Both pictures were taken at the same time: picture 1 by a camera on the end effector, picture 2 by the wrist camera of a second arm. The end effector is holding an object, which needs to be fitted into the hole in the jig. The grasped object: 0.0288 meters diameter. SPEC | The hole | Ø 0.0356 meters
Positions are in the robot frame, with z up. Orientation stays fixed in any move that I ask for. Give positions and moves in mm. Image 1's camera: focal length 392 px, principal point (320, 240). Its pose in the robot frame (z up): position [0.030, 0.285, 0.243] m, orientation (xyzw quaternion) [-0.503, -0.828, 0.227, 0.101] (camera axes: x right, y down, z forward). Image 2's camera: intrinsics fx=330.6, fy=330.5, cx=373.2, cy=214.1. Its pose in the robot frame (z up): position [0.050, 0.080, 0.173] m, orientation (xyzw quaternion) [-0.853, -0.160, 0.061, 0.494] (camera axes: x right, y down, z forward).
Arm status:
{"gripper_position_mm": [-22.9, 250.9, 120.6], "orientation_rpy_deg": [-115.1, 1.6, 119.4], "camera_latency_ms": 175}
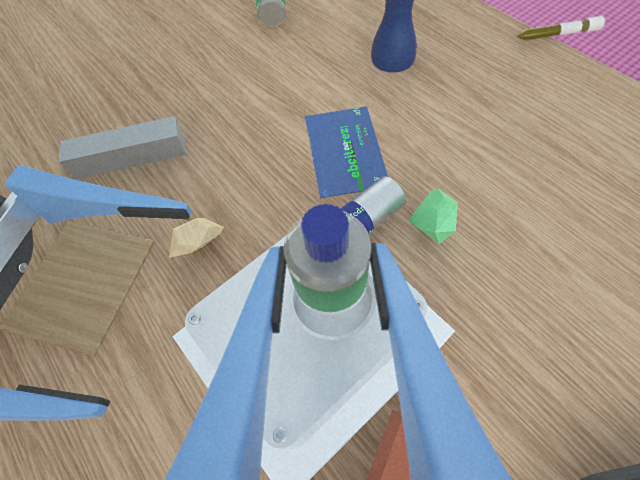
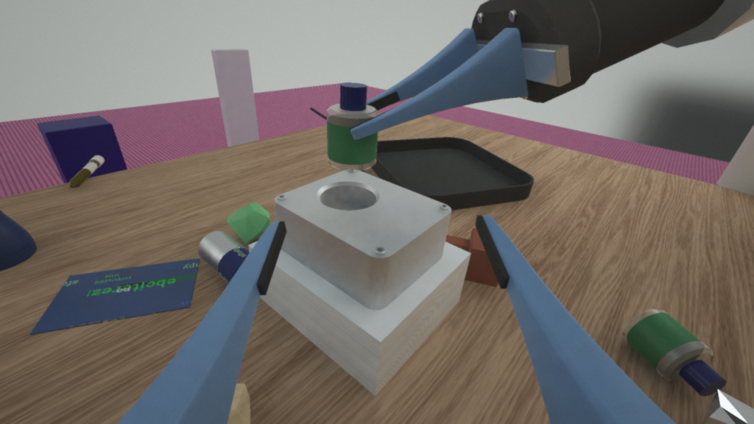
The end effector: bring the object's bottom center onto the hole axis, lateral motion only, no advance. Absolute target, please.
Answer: [-24.5, 250.0, 120.6]

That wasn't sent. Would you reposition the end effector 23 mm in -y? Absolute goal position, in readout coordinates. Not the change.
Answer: [-22.9, 227.9, 120.6]
